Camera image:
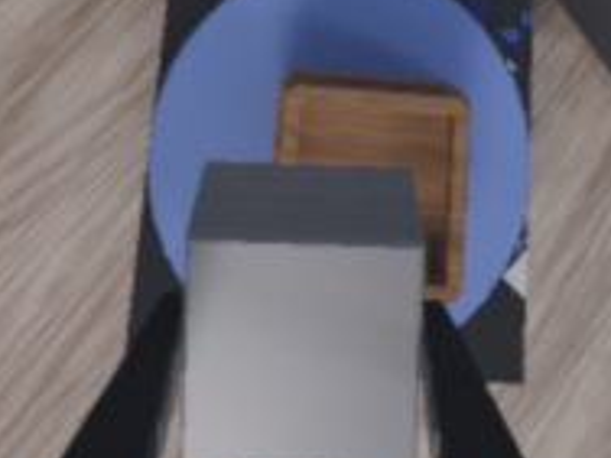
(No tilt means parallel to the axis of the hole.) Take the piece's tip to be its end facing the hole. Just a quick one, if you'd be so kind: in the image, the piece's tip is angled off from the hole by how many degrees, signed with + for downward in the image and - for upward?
-16°

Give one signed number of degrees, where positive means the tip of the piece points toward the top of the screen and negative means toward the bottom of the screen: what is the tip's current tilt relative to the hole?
16

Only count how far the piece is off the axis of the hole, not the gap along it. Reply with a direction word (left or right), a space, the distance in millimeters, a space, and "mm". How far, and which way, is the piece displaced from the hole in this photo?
left 15.3 mm

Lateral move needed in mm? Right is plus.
15.3 mm

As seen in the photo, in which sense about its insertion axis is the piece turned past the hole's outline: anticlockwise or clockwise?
anticlockwise
